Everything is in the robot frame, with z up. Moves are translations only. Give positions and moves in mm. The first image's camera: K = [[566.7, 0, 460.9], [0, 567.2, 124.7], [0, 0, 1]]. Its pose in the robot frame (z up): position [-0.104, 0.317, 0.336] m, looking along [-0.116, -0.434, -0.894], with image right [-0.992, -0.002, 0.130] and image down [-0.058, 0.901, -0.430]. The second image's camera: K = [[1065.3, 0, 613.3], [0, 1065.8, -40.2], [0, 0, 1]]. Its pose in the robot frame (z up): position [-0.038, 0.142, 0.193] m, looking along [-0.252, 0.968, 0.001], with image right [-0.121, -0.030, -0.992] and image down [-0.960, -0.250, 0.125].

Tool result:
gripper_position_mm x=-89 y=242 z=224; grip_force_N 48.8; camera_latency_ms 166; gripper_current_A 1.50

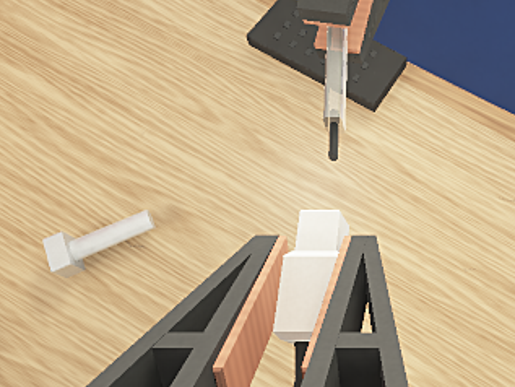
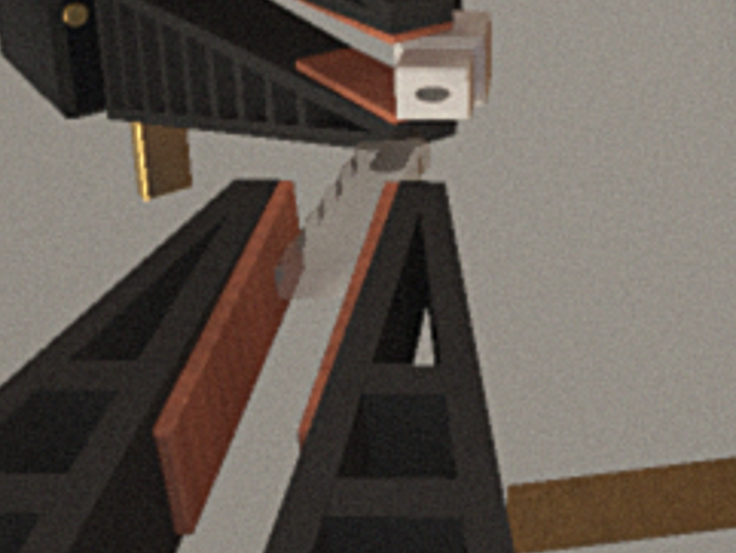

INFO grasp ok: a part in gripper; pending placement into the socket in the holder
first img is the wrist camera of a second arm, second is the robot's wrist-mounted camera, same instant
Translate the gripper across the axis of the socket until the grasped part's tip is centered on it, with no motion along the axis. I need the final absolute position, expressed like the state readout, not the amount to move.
x=-89 y=242 z=222
